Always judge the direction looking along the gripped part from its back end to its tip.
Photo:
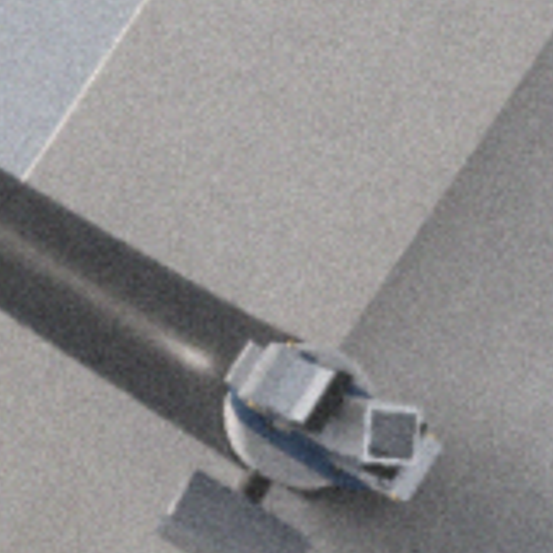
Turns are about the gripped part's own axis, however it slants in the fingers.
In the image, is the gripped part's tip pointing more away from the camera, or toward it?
Toward

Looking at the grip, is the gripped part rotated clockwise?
Yes
